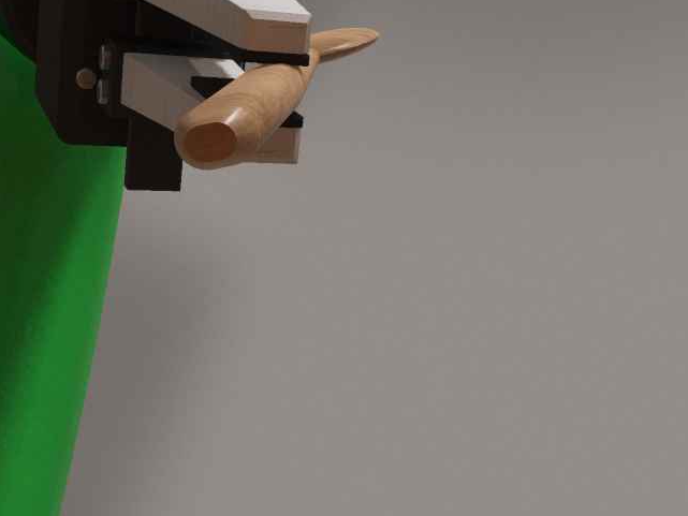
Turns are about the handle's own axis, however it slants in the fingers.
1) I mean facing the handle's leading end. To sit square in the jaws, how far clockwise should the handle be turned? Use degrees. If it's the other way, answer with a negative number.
19

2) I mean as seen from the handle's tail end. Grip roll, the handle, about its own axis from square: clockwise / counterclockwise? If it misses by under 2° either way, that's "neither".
clockwise

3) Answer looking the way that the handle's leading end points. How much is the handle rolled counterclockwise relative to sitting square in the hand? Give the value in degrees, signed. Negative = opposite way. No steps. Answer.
-19
